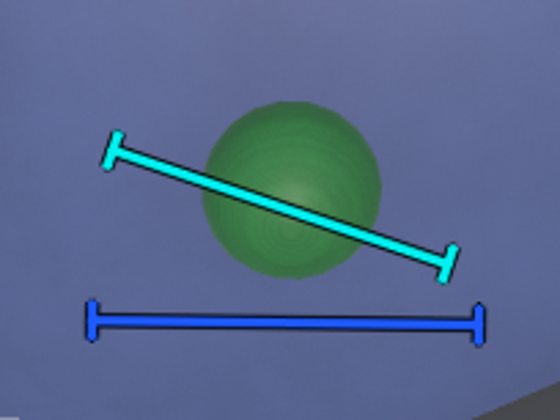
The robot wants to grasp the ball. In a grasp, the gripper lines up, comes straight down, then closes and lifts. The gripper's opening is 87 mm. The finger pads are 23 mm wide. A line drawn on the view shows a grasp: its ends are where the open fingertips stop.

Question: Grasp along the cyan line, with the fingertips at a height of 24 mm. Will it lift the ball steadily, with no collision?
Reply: Yes.
